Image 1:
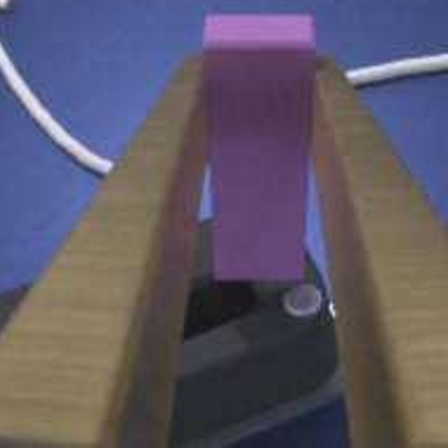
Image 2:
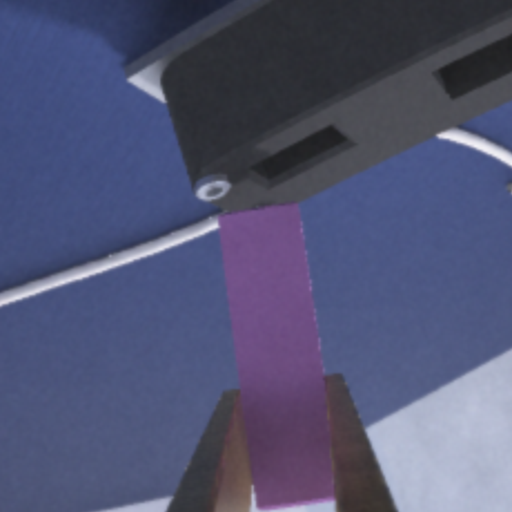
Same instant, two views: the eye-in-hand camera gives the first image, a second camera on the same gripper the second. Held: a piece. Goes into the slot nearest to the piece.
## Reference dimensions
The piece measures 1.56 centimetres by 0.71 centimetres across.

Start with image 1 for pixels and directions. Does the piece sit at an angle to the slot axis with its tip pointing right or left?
Left

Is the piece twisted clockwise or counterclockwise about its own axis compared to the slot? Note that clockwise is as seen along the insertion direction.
Clockwise

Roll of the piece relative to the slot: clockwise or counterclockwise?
Clockwise

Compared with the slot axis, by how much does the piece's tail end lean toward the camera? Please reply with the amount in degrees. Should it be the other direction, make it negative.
-1
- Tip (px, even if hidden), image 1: (259, 265)
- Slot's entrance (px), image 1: (207, 303)
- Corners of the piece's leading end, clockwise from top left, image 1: (220, 253), (298, 253), (299, 277), (219, 277)
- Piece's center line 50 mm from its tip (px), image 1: (259, 65)
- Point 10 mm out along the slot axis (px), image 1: (196, 276)
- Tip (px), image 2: (258, 212)
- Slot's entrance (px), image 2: (299, 157)
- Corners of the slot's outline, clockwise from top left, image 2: (247, 171), (330, 128), (350, 144), (270, 185)
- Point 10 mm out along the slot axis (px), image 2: (315, 202)
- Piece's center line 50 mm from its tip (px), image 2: (295, 467)
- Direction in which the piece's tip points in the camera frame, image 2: [-0.14, -0.98, 0.13]
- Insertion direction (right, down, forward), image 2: [-0.30, -0.93, 0.21]
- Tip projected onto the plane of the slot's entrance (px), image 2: (248, 181)
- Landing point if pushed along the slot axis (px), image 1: (265, 284)

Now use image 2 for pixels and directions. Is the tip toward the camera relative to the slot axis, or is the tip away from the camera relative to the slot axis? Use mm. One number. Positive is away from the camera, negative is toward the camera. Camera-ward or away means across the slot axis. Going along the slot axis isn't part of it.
2.7

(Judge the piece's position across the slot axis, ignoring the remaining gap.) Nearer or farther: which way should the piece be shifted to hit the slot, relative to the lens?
Nearer
